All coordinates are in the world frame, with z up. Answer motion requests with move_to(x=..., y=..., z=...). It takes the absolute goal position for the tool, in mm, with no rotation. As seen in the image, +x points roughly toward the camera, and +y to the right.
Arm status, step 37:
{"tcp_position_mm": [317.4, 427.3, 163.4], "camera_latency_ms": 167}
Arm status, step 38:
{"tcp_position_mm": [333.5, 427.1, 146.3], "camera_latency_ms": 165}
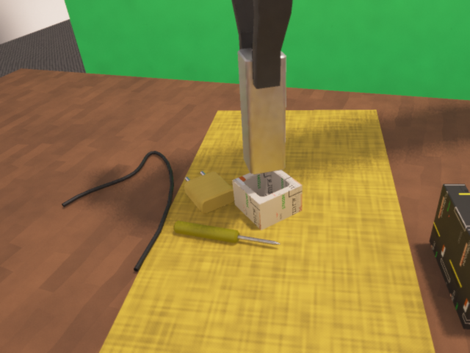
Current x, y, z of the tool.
[333.5, 427.1, 146.3]
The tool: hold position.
move_to(x=333.5, y=427.1, z=146.3)
